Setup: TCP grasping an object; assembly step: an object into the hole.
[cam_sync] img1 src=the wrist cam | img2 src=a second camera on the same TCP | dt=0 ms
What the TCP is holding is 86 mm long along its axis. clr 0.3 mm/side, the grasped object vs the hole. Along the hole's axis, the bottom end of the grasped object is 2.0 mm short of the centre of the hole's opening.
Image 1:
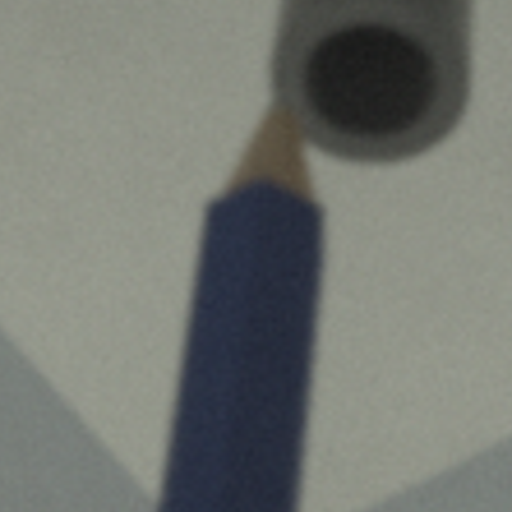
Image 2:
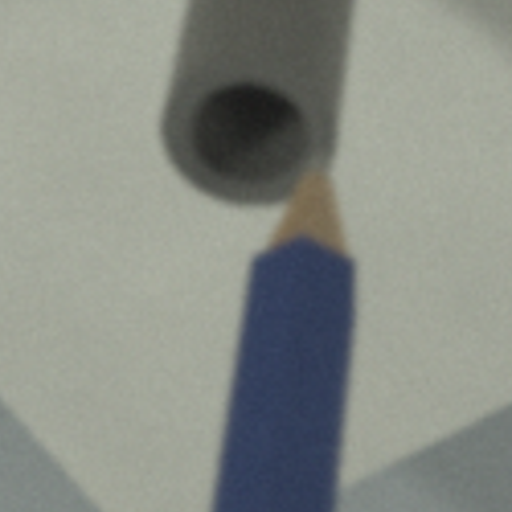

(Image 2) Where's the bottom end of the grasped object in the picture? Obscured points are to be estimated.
x=320, y=157
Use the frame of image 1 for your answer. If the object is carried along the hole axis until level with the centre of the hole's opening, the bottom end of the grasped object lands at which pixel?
x=286, y=72
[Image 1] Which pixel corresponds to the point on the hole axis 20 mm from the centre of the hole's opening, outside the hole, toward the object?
x=352, y=279
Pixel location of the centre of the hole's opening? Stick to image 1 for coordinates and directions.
x=369, y=80
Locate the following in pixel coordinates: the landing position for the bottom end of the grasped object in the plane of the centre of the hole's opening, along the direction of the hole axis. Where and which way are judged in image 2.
x=323, y=141
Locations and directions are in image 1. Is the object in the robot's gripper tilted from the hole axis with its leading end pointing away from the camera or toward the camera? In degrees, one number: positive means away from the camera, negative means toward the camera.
0.0
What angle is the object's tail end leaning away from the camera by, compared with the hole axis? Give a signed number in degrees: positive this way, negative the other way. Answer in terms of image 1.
0.0
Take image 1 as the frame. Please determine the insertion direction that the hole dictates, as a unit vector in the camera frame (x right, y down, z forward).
[0.11, -0.44, 0.89]
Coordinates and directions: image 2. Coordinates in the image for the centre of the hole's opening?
x=249, y=133
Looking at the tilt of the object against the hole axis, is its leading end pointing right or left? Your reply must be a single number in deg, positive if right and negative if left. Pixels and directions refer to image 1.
0.0
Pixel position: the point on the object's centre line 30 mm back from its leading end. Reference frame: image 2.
x=283, y=438
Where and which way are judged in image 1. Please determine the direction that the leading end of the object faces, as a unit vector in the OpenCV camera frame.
[0.11, -0.44, 0.89]
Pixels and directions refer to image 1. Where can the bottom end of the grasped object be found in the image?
x=283, y=89
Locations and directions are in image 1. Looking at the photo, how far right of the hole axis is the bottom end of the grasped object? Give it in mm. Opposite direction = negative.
-5.2
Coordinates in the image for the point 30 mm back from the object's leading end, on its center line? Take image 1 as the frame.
x=242, y=406
